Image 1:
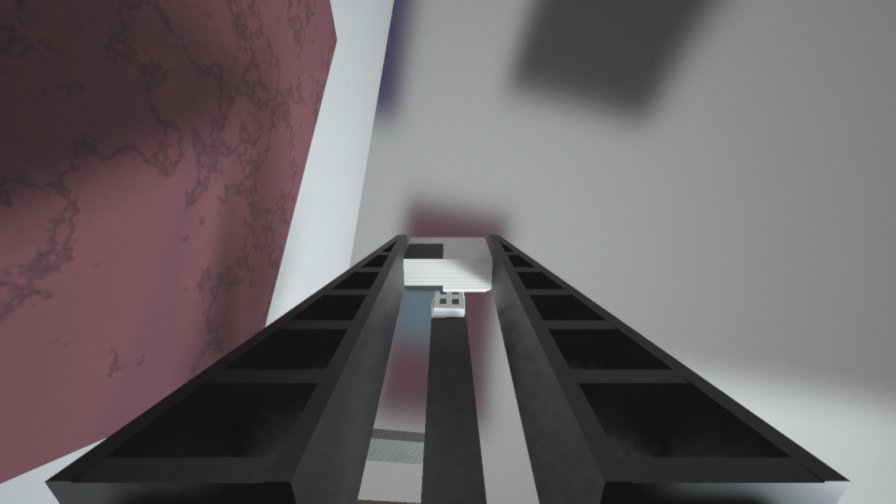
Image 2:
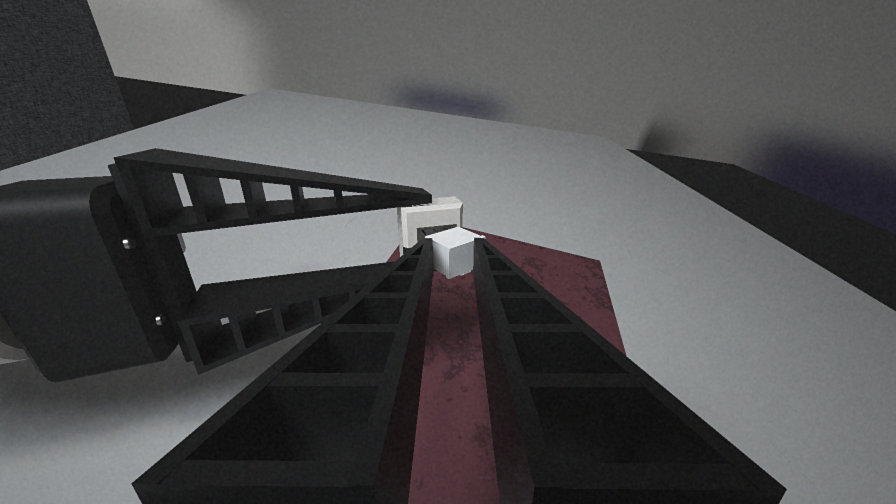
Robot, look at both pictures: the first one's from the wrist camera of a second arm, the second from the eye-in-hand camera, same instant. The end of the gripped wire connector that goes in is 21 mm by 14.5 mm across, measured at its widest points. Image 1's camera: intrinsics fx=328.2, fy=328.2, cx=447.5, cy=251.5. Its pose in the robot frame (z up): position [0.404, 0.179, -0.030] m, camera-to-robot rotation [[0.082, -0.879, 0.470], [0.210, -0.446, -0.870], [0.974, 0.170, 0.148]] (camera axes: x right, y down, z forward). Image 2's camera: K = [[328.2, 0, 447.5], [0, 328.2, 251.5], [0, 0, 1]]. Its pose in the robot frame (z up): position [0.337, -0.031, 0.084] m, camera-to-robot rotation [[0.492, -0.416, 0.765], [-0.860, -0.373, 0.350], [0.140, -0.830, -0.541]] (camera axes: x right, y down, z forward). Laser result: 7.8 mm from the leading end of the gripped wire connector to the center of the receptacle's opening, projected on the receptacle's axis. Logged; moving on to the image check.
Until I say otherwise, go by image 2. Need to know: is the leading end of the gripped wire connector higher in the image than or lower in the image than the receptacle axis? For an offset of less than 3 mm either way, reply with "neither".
neither
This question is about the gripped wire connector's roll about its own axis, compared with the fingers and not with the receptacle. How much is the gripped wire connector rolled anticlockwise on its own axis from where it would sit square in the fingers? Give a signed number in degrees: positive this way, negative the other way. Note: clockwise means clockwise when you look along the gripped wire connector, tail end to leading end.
-1.7
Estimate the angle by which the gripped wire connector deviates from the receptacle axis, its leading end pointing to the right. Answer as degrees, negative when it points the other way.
-22.9
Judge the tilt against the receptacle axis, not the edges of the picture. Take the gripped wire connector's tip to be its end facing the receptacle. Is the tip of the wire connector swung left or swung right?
It's swung left.
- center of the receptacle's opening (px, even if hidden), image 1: (449, 277)
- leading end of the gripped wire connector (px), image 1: (449, 291)
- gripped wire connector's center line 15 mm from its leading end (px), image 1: (448, 310)
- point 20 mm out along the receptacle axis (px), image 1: (449, 313)
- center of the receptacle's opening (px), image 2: (437, 239)
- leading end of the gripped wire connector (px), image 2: (441, 244)
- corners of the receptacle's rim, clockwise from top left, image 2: (416, 228), (457, 223), (456, 250), (417, 255)
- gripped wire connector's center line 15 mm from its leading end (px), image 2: (462, 254)
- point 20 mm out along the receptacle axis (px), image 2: (449, 254)
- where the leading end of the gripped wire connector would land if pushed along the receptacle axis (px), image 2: (437, 239)
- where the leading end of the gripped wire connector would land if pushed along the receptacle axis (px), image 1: (449, 277)
